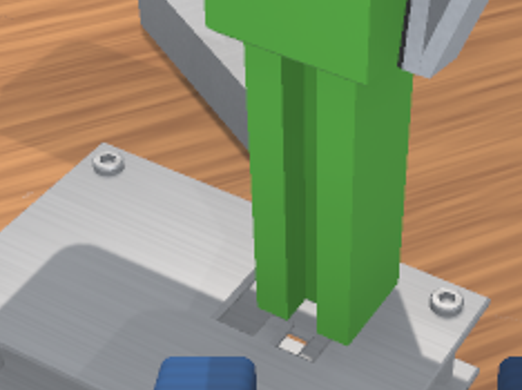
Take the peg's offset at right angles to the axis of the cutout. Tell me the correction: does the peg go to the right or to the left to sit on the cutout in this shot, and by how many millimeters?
To the left, 5.8 millimeters
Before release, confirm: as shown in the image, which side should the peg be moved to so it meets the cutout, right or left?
Left
